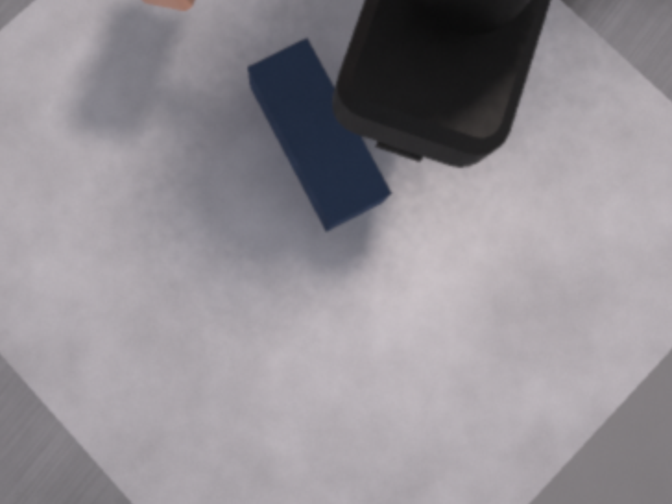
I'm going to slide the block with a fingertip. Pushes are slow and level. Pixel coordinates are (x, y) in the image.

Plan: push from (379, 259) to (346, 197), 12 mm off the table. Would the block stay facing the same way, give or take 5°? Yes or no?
Yes
